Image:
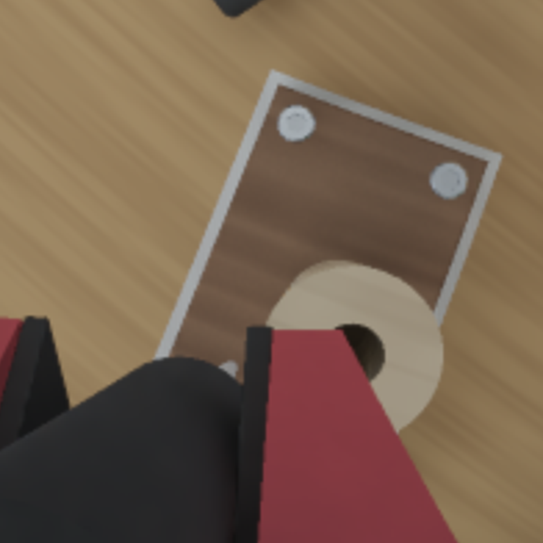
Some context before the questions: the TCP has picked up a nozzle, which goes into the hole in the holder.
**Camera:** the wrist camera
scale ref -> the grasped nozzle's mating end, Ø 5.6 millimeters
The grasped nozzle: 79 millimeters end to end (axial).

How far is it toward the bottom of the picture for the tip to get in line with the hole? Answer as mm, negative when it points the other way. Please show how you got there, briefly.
Tip at x=231, y=366, hole at x=351, y=355
Gap along the axis ≈ 0.1 mm
Pushed straight in, it lands at x=231, y=366
Its miss has a component of 11.7 px toward the bottom of the picture
Scale that way ≈ 9.92 px/mm
Offset = 11.7 / 9.92 = 1.2 mm
Final answer: -1.2
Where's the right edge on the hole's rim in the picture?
x=385, y=355
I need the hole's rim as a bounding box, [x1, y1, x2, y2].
[318, 323, 385, 387]
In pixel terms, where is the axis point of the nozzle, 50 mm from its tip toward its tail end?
x=154, y=468
